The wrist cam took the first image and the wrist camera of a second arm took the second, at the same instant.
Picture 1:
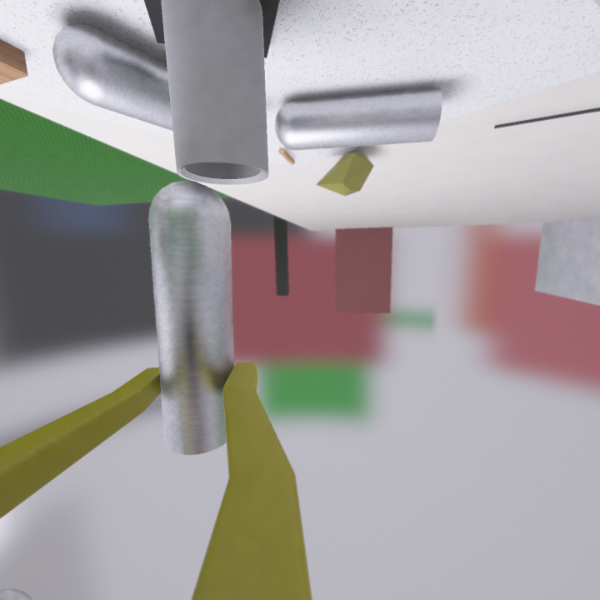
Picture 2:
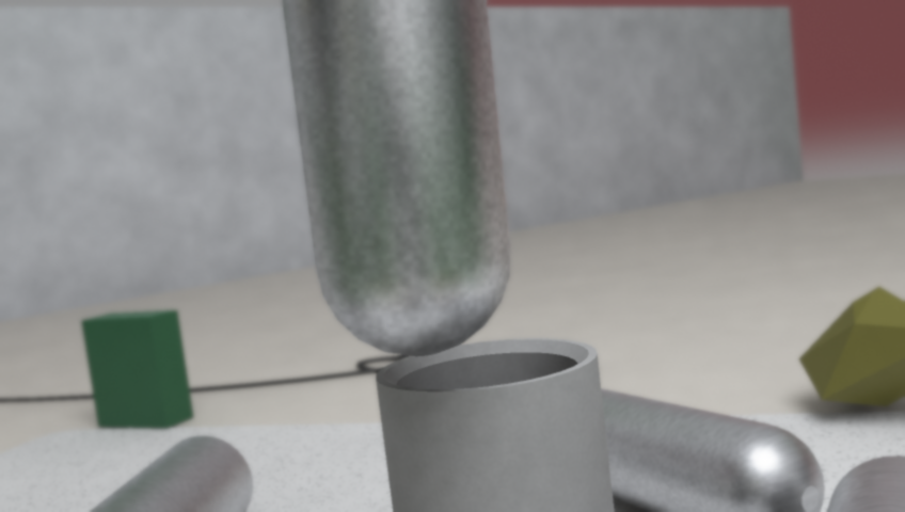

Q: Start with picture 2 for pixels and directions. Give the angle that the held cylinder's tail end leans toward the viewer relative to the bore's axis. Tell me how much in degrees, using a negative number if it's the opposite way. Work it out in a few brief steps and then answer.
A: Tip at [424, 351]
50 mm back along its center line: [388, 32]
If it were straight, that would be at [384, 34]
The difference has a component of 1.8 px toward the viewer
At about 1.01 px/mm, that's 1.8 / 1.01 = 1.8 mm
Its tail end leans asin(1.8 / 50) = 2° that way, so its tip points away from the viewer
So: +2
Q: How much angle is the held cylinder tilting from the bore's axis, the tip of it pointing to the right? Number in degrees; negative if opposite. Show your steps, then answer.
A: Tip at [424, 351]
50 mm back along its center line: [388, 32]
If it were straight, that would be at [384, 34]
The difference has a component of 4.5 px to the right
At about 6.53 px/mm, that's 4.5 / 6.53 = 0.7 mm
Its tail end leans asin(0.7 / 50) = 1° that way, so its tip points to the left
So: -1
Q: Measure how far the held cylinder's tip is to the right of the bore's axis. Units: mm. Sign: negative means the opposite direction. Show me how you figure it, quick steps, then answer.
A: Tip at [424, 351], bore at [485, 362]
Gap along the axis ≈ 6.3 mm
Pushed straight in, it lands at [429, 389]
Its miss has a component of 59.3 px to the left
Scale that way ≈ 5.93 px/mm
Offset = 59.3 / 5.93 = 10.0 mm
So: -10.0
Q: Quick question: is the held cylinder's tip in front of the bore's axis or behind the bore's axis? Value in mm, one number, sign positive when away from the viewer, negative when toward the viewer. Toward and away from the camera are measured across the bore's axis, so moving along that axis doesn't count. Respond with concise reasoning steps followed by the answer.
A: Picture 2: tip at [424, 351], bore at [485, 362]
Picture 1: tip at [189, 182], bore at [224, 175]
Let g be the gap along the axis, d the offset away from picture 2's camera, and s the offset to the right in picture 2
s ≈ -10.0 mm
In picture 2 it looks 2.8 mm out along the axis: 0.98 g + 0.21 d + 0.01 s = 2.8
In picture 1 it looks -13.5 mm across the axis (right is positive): 0.98 d - 0.17 s = -13.5
Solving: g = 6.3 mm, d = -15.5 mm
So: -15.5
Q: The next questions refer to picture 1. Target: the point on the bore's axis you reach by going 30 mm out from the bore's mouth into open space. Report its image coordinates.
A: [228, 243]
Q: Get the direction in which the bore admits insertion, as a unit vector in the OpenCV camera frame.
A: [-0.02, -0.99, -0.17]
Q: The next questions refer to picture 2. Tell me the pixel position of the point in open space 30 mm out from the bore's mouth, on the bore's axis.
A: [465, 193]
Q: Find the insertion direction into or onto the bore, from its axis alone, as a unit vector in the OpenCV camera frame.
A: [0.12, 0.99, 0.10]
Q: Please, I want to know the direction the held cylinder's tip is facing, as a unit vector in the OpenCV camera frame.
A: [0.10, 0.99, 0.14]
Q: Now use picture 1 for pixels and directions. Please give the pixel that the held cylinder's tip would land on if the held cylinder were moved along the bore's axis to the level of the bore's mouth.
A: [188, 165]
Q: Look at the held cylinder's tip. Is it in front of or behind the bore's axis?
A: in front
